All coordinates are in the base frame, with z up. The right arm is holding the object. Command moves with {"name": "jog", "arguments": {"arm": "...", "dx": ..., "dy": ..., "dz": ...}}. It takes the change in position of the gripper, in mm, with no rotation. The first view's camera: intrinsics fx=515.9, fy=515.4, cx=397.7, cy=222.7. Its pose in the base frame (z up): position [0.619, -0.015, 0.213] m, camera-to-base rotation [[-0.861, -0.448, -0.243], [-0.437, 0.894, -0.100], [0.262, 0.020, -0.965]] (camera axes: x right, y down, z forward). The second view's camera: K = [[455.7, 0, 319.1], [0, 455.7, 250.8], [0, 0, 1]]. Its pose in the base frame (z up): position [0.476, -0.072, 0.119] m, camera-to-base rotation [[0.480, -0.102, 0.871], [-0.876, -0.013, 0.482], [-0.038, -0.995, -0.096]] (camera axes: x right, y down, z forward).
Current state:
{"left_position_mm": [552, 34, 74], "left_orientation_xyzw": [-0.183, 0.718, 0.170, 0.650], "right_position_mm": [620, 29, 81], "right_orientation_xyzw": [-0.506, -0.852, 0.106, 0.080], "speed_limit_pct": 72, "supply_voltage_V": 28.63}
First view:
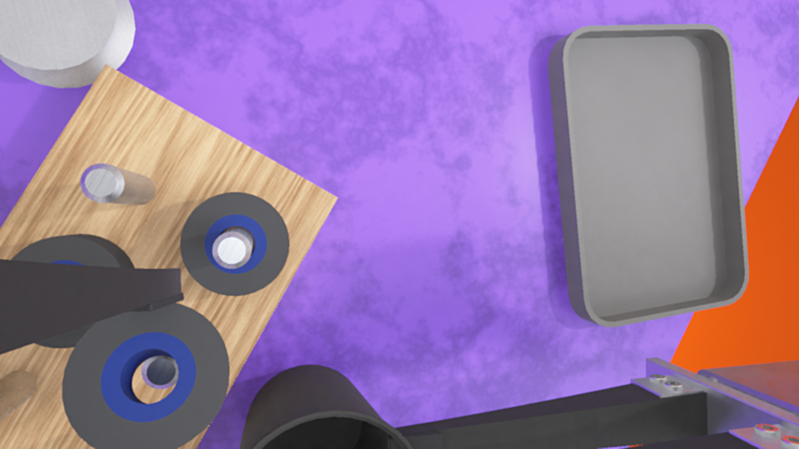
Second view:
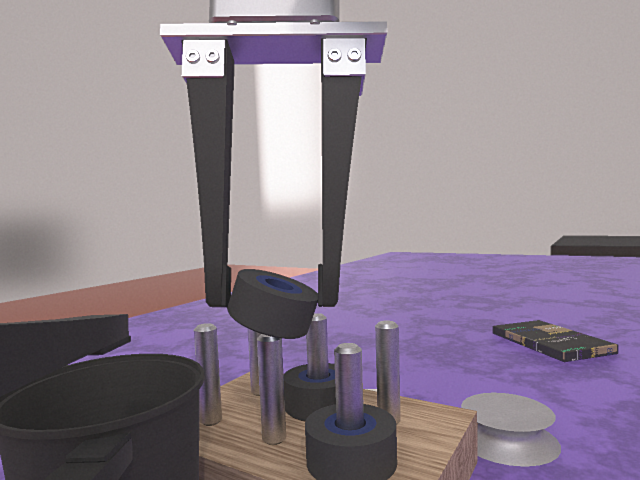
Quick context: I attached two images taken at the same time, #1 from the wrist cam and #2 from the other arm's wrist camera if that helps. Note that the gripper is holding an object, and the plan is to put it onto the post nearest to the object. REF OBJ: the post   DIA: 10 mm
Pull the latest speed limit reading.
72%
